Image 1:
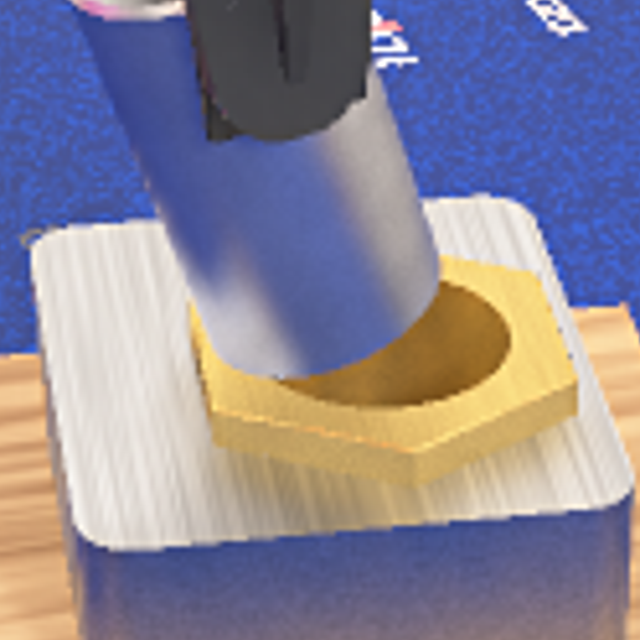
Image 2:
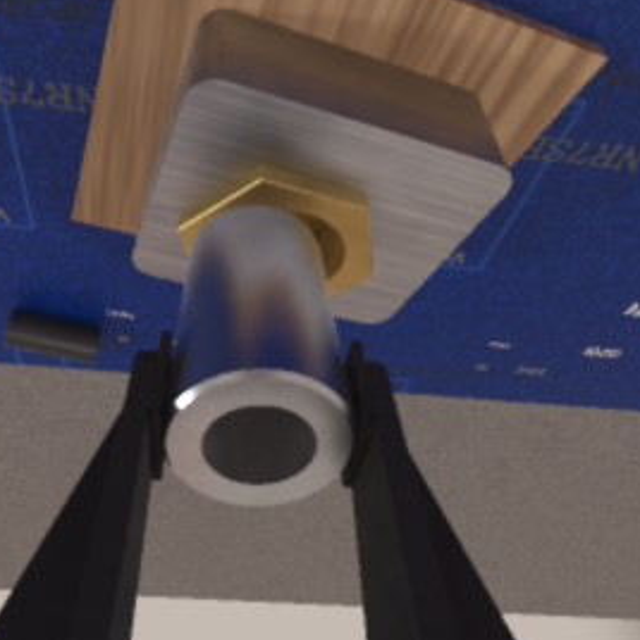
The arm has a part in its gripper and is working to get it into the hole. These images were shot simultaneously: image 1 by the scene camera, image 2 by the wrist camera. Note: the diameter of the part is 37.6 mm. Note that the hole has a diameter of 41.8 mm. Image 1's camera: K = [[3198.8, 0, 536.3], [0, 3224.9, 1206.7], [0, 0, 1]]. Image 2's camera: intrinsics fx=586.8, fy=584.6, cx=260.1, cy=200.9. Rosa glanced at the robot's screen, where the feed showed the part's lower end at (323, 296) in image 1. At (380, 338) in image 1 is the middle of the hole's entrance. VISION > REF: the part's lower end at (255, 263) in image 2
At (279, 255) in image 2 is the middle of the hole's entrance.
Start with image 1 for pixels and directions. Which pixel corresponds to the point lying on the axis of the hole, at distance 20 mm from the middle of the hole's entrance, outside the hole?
(378, 220)
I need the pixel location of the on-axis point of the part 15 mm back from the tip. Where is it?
(292, 214)
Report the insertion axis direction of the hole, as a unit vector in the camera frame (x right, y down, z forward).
[-0.02, 0.71, 0.71]
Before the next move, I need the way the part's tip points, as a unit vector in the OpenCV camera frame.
[0.26, 0.59, 0.76]
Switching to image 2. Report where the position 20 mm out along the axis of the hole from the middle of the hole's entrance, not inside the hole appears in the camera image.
(279, 307)
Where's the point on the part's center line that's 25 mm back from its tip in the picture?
(256, 320)
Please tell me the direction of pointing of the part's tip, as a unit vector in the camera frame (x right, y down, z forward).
[-0.02, -0.47, 0.88]
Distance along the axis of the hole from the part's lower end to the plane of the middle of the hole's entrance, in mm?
14.5 mm
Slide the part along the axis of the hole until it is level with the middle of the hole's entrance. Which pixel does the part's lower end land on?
(256, 225)
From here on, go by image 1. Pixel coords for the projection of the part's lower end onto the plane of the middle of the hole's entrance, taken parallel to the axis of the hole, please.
(326, 381)
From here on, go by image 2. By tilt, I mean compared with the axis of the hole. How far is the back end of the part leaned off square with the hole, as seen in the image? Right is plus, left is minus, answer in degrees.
2°
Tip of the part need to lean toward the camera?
Yes
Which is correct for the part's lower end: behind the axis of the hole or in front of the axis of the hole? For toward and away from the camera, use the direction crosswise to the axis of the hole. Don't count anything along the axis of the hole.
in front
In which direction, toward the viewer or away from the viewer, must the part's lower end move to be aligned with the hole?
away
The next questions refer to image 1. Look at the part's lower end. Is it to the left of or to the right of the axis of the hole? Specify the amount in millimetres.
8.6 mm left
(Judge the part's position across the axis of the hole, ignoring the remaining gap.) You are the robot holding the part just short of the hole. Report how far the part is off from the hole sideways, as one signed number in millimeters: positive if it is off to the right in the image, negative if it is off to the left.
-8.6 mm
